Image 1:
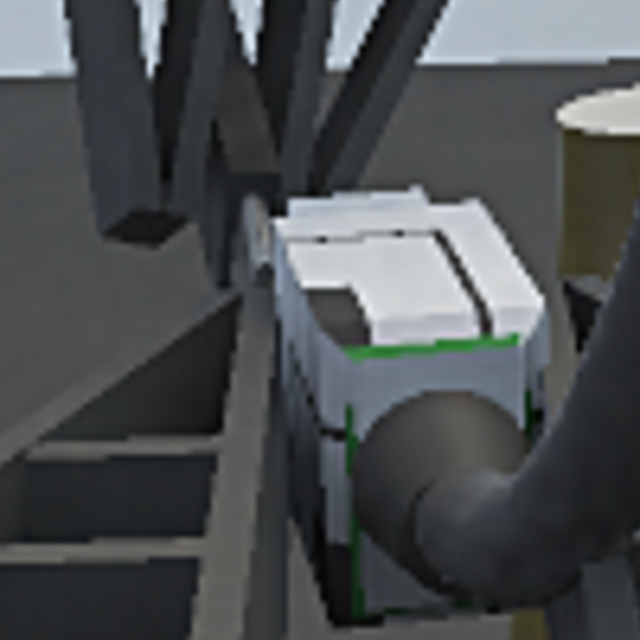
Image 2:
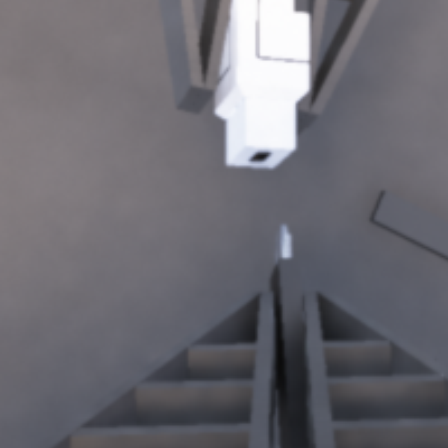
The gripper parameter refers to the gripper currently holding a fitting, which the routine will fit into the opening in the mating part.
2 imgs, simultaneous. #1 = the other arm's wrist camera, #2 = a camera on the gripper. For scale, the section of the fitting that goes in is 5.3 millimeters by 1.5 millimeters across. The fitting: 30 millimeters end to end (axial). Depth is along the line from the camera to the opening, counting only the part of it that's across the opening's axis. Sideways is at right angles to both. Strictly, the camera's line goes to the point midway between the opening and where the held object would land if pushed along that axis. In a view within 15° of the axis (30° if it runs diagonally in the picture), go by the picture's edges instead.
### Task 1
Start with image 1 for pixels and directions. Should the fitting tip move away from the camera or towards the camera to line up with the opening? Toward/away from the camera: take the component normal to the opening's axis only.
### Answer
Towards
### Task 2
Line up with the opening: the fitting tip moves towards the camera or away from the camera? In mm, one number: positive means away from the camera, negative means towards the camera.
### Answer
-1.0
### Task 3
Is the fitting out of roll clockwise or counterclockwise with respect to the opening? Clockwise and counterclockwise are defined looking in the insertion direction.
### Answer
Counterclockwise
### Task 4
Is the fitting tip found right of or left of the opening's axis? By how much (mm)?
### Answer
4.2 mm left
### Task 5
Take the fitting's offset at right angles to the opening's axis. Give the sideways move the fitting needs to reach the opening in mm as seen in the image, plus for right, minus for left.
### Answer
+4.2 mm
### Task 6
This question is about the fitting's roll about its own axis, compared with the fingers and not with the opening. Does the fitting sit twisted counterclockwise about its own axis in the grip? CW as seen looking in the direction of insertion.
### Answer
No
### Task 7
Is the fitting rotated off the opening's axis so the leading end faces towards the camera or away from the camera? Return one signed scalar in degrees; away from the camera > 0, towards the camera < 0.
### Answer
11
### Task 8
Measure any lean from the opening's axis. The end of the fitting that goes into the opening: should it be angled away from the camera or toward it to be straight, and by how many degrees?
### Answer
Toward the camera, 11°
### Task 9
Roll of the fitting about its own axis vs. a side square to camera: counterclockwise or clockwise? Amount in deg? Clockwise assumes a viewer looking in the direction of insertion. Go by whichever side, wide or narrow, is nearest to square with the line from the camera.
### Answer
18° counterclockwise
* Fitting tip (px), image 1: [262, 293]
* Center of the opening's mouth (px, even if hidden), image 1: [358, 298]
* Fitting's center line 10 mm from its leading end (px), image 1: [238, 199]
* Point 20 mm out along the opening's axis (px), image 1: [304, 183]
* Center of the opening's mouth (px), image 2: [260, 157]
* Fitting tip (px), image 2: [281, 230]
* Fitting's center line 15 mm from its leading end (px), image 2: [288, 339]
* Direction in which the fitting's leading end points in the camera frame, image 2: [-0.07, -0.89, 0.46]
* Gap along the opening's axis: 9.2 mm
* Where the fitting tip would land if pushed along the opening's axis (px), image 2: [281, 163]
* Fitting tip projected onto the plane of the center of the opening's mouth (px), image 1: [284, 352]
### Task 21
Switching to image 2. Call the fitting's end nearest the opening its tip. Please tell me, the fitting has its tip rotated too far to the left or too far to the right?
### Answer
Too far to the left.
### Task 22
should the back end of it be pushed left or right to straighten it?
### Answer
left
